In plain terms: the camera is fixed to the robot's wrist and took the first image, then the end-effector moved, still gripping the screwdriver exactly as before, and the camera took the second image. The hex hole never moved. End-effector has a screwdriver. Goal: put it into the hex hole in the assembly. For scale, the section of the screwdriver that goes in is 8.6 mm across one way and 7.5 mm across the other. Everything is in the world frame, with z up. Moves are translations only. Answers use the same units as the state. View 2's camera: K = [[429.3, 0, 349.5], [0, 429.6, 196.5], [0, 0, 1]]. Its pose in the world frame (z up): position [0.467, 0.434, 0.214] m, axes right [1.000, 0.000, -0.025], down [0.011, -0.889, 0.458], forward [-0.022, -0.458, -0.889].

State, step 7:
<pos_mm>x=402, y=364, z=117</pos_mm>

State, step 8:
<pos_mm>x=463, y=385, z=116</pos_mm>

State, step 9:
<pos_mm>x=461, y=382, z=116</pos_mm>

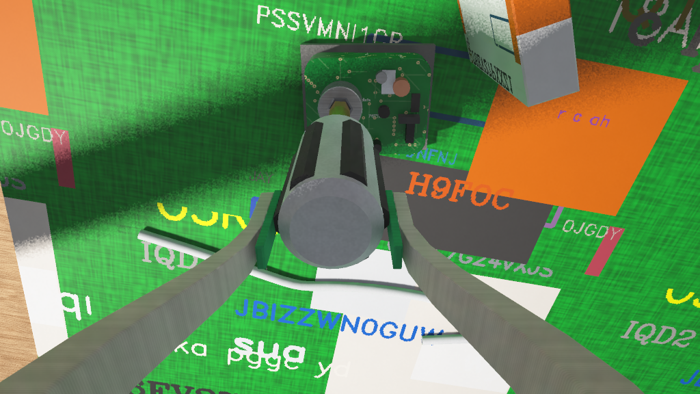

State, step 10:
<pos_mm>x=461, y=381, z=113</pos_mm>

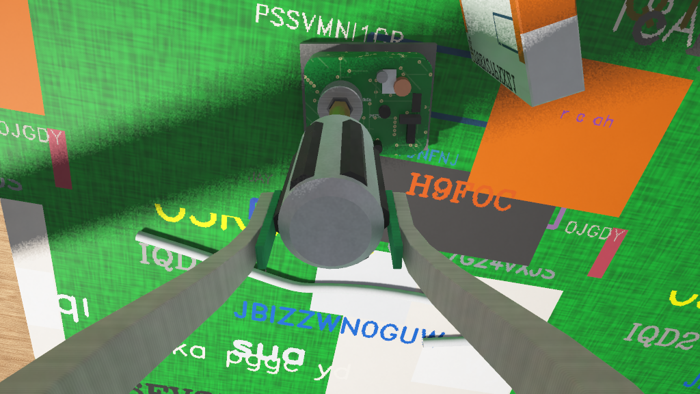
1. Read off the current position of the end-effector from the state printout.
x=461, y=381, z=113
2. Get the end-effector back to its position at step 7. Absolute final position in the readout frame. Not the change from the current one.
x=402, y=364, z=117
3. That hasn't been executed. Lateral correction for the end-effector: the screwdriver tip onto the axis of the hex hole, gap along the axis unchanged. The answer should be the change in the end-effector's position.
x=0, y=0, z=0
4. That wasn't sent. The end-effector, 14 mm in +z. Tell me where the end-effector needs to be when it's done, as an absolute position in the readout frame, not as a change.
x=461, y=381, z=127
